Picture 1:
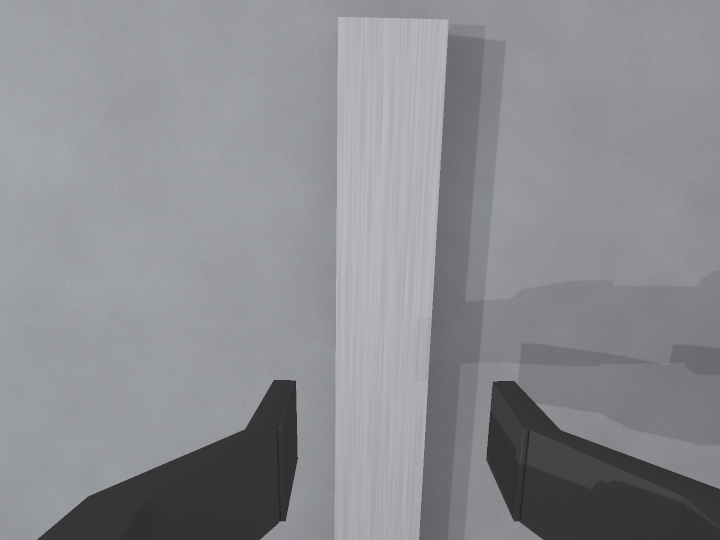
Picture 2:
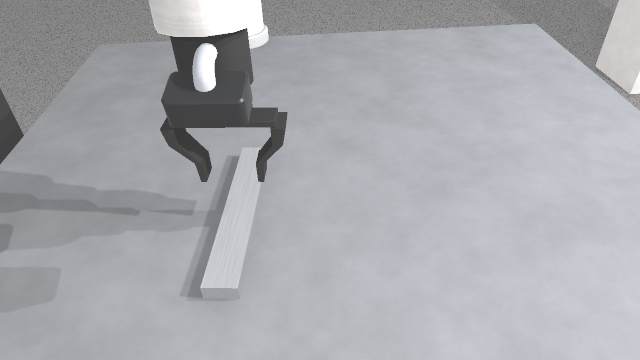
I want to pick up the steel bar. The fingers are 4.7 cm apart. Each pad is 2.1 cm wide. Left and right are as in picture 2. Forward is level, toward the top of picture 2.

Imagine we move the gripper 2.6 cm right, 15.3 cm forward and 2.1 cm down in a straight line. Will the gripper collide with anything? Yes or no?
No
